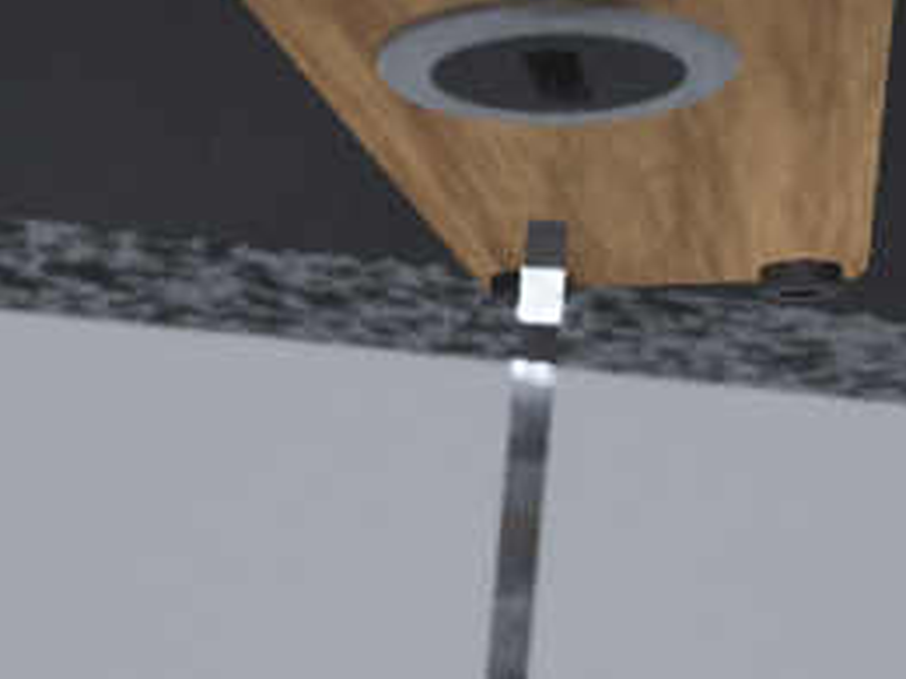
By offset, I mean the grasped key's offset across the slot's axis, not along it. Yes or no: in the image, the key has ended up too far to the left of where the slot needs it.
Yes
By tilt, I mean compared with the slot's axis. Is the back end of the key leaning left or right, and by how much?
Left, 5°
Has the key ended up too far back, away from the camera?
Yes
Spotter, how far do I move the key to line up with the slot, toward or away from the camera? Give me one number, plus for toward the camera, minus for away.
+4.9 mm
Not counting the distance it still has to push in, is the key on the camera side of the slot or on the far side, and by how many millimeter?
On the far side, 4.9 mm.
